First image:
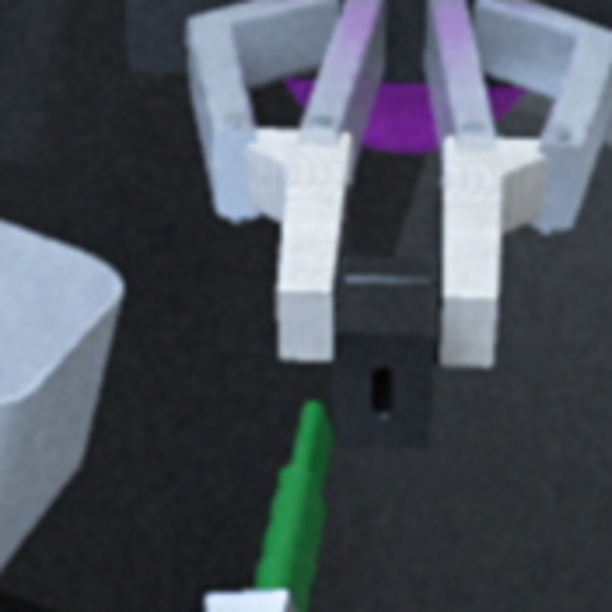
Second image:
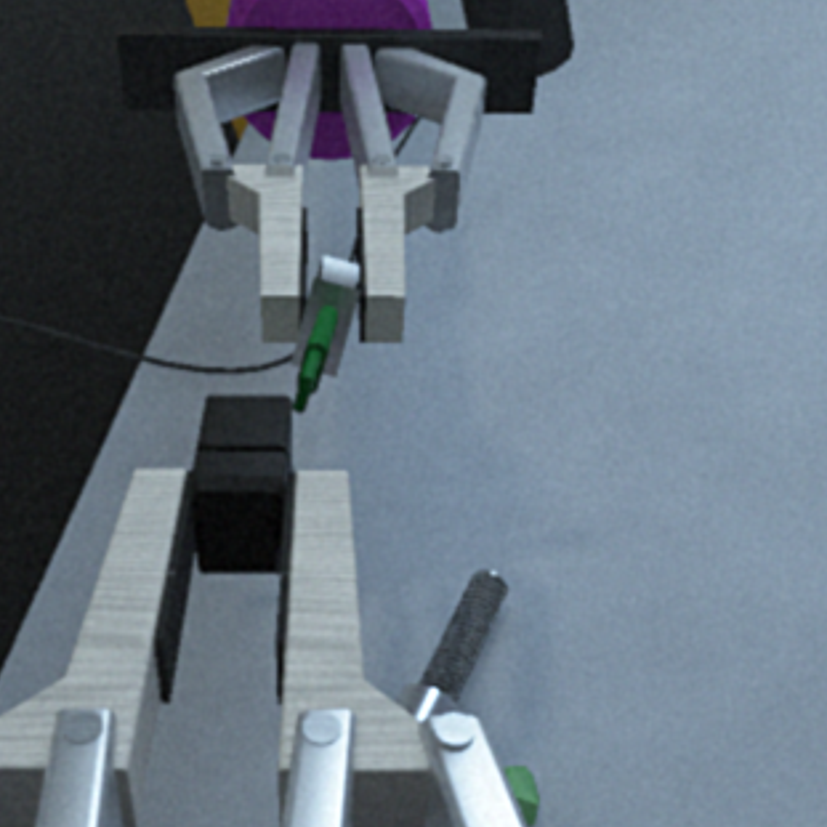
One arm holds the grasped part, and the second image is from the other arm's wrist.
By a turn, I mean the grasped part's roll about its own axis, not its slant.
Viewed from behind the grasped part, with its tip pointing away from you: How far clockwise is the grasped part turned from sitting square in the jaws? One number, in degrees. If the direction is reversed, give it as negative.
-14
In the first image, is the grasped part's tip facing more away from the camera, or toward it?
away
